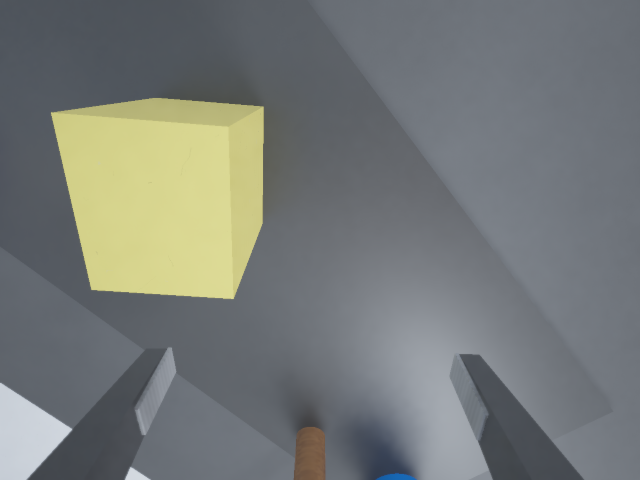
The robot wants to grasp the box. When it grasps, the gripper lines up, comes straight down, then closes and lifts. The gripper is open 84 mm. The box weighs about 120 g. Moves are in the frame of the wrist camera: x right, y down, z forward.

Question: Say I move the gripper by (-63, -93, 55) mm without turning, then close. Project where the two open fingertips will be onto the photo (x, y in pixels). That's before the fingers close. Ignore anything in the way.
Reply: (85, 115) and (270, 119)

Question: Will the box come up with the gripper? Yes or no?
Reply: Yes

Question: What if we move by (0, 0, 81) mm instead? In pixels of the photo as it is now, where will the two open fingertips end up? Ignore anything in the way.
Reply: (237, 308) and (395, 311)

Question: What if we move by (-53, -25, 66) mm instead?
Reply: (121, 262) and (294, 266)

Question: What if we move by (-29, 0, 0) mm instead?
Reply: (79, 359) and (357, 364)

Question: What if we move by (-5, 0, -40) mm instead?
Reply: (61, 431) and (503, 437)

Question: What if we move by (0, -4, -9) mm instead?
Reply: (162, 354) and (464, 359)

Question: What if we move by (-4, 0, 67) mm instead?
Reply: (222, 313) and (392, 316)
